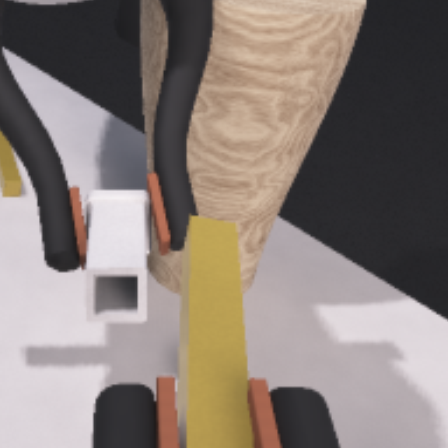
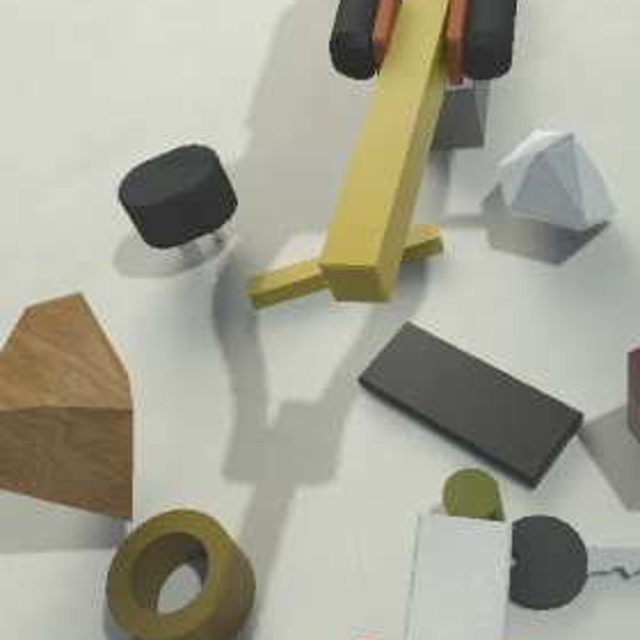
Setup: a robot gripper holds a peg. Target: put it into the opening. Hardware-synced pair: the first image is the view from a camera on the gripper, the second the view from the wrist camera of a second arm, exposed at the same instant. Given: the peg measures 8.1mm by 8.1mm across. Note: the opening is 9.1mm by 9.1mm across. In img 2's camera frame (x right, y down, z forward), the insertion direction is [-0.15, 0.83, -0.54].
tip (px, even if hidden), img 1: (209, 238)
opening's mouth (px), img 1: (116, 295)
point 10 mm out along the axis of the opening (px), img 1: (115, 324)
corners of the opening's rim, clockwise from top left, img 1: (93, 276), (137, 275), (138, 314), (94, 315)
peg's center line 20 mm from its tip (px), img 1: (210, 307)
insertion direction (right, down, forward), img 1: [-0.02, -0.26, 0.96]
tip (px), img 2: (353, 286)
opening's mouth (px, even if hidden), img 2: (465, 533)
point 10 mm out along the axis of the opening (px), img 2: (471, 467)
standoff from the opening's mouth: 23.1 mm
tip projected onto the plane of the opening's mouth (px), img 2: (323, 445)
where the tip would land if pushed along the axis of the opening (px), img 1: (199, 179)

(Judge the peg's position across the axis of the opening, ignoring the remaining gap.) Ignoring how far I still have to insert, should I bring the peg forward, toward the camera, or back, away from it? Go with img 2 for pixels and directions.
I should bring it back.

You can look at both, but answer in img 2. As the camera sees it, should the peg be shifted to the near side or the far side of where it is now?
the far side

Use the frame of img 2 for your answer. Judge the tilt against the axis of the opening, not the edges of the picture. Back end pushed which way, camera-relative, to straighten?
Toward the camera.

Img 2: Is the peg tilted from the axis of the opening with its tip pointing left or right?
left

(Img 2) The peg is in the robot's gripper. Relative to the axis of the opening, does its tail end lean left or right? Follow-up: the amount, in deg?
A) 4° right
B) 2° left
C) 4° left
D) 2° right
A

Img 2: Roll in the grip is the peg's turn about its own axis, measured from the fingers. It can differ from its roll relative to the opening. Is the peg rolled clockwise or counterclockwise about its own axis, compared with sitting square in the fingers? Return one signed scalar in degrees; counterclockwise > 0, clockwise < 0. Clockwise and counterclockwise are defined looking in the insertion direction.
-8

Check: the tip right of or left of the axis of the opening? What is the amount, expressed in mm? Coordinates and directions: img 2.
19.7 mm left

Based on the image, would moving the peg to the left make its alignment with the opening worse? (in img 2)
Yes
